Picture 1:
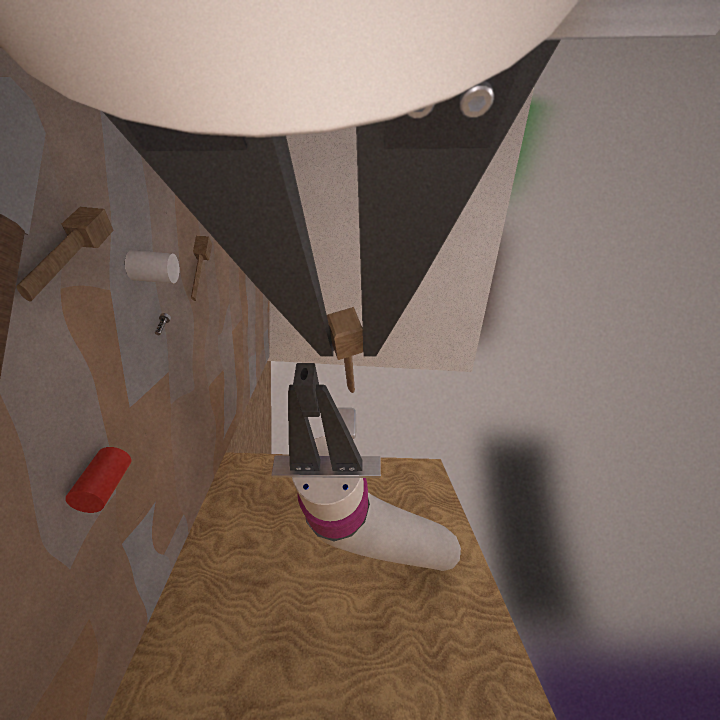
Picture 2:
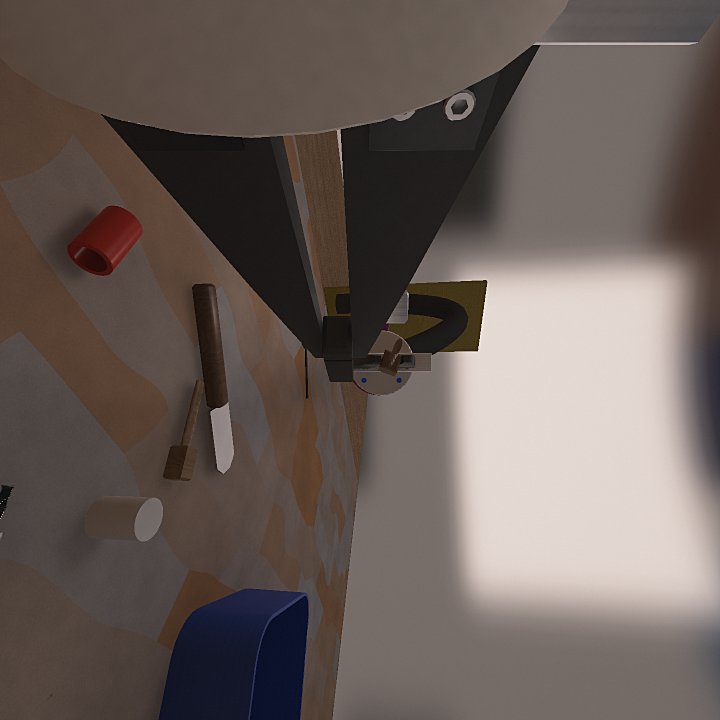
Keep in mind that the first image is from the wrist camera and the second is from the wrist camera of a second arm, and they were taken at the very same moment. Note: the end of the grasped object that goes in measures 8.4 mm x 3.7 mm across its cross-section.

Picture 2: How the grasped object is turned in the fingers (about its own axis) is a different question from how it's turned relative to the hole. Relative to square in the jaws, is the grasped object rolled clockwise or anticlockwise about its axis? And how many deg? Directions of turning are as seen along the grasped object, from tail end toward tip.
20 degrees anticlockwise
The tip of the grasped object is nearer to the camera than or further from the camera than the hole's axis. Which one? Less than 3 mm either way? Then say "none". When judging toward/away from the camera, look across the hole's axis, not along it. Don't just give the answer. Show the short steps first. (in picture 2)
Picture 2: tip at (397, 346), hole at (341, 365)
Picture 1: tip at (350, 386), hole at (304, 373)
Let g be the gap along the axis, d the offset away from picture 2's camera, and s the offset to the right in picture 2
s ≈ 26.5 mm
In picture 2 it looks -5.5 mm out along the axis: 0.32 g - 0.92 d + 0.23 s = -5.5
In picture 1 it looks -12.7 mm out along the axis: 0.6 g - 0.78 d - 0.18 s = -12.7
Solving: g = 5.8 mm, d = 14.6 mm
Final answer: Further
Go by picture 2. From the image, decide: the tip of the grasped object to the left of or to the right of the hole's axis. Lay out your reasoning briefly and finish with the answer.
Tip at (397, 346), hole at (341, 365)
Gap along the axis ≈ 5.6 mm
Pushed straight in, it lands at (399, 342)
Its miss has a component of 55.1 px to the right
Scale that way ≈ 2.08 px/mm
Offset = 55.1 / 2.08 = 26.5 mm
Final answer: Right
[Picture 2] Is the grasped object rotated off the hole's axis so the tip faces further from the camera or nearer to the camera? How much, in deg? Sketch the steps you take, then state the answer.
Tip at (397, 346)
50 mm back along its center line: (390, 362)
If it were straight, that would be at (390, 375)
The difference has a component of 12.9 px further from the camera
At about 1.49 px/mm, that's 12.9 / 1.49 = 8.7 mm
Its tail end leans asin(8.7 / 50) = 10° that way, so its tip points nearer to the camera
Final answer: 10 degrees nearer
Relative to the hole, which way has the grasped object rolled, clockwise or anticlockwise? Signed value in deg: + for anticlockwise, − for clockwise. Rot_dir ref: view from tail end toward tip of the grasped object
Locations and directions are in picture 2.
20
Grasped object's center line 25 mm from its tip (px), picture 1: (348, 365)
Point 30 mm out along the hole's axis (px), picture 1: (295, 340)
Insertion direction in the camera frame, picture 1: [0.02, 0.61, 0.79]
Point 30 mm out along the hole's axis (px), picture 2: (344, 383)
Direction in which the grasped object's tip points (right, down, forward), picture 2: [-0.01, -0.17, -0.99]
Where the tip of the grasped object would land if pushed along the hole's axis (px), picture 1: (351, 391)
